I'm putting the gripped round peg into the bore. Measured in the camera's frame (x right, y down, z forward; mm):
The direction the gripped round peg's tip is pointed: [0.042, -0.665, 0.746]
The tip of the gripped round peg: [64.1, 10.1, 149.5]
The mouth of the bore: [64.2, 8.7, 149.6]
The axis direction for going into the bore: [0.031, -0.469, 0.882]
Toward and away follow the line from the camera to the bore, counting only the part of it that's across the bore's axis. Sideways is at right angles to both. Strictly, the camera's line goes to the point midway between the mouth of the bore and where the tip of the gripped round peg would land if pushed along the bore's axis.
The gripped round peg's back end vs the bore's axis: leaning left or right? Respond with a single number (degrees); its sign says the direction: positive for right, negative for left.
-9
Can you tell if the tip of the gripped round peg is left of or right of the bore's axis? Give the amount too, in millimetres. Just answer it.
Left, 0.8 mm
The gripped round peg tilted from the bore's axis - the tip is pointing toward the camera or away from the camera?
Toward
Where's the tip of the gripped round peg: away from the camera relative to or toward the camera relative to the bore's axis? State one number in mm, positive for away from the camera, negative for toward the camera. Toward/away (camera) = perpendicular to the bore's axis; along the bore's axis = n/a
+1.0
